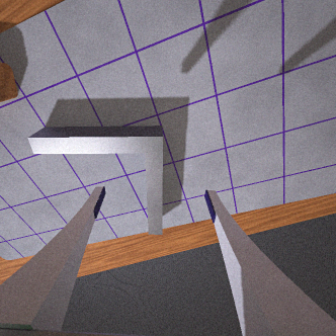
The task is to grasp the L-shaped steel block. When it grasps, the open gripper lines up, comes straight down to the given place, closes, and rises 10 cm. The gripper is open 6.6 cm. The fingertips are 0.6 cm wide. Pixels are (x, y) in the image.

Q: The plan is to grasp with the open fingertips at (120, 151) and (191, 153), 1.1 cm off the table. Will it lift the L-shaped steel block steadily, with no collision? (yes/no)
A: yes
